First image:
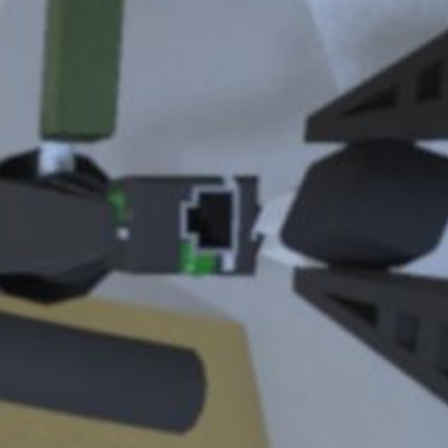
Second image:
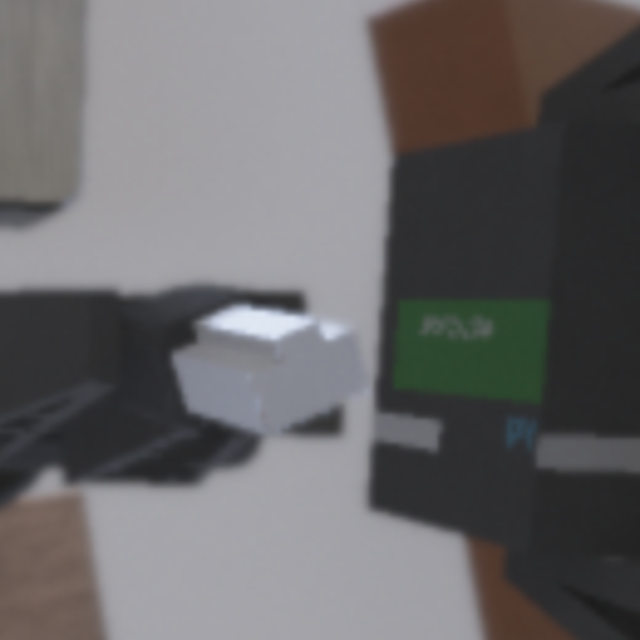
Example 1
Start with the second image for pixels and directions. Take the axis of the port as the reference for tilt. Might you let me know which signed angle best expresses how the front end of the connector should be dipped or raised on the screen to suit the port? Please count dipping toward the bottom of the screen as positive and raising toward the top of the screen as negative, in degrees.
-4°
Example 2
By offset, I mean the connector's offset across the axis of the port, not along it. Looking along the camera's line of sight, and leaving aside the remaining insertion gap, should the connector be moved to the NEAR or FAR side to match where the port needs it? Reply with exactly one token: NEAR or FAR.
NEAR
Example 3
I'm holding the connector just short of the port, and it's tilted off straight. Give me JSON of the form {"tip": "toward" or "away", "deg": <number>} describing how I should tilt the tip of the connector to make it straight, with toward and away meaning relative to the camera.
{"tip": "toward", "deg": 8}
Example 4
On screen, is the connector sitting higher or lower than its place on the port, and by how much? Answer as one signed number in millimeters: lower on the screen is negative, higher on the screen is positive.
-1.0 mm
